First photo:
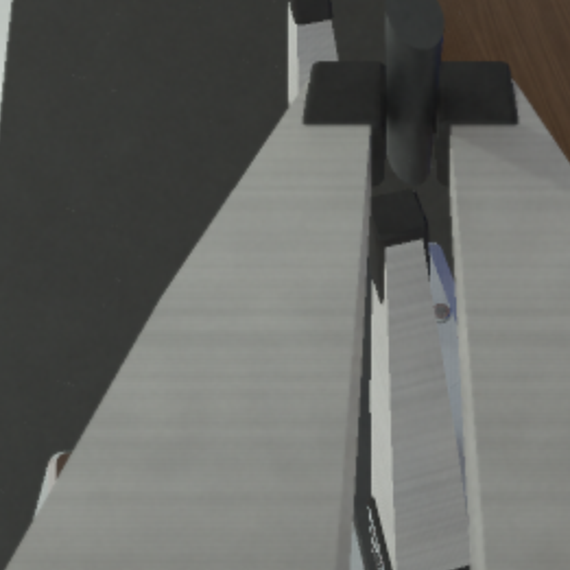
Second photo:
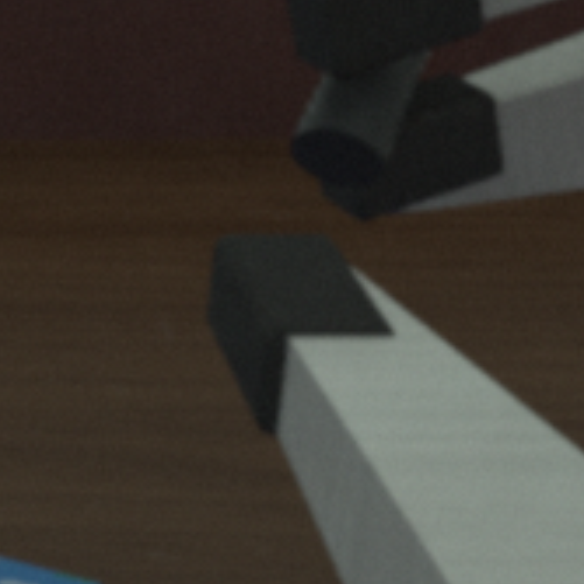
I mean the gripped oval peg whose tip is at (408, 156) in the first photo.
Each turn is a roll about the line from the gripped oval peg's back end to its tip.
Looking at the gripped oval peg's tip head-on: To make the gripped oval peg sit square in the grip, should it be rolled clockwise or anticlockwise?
Anticlockwise

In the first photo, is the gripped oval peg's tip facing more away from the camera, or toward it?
Away
